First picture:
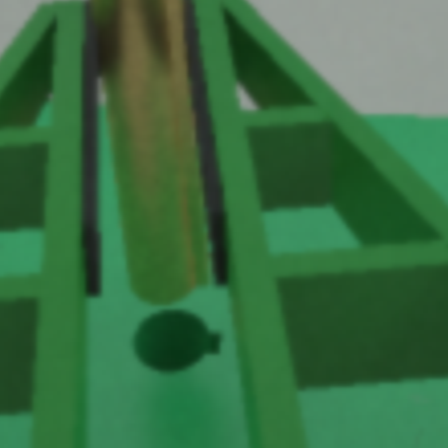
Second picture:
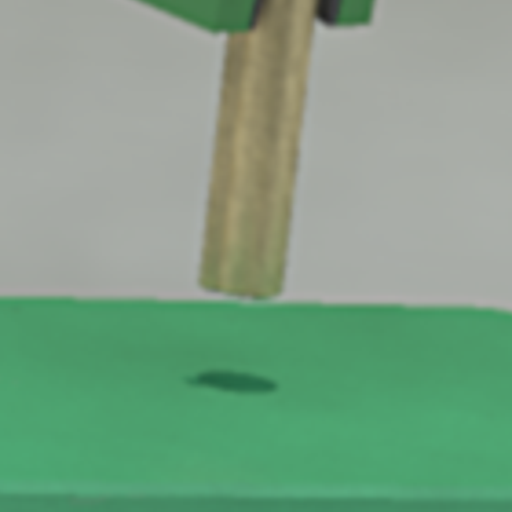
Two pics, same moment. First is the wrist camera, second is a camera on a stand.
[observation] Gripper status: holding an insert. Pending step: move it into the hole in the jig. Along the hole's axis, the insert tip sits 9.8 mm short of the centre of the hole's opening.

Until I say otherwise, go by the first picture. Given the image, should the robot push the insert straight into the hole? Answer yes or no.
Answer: Yes. It's lined up and straight, so push it straight in.
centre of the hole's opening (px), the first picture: x=171, y=339
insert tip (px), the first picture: x=163, y=280
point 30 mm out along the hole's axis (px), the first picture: x=147, y=138
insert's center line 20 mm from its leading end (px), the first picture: x=147, y=141
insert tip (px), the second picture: x=246, y=291
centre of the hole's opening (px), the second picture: x=236, y=382
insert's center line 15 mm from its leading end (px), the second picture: x=262, y=151
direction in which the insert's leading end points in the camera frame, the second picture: [-0.09, 0.97, 0.22]
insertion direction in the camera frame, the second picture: [-0.09, 0.97, 0.22]
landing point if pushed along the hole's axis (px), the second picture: x=235, y=381
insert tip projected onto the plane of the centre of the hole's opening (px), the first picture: x=171, y=341
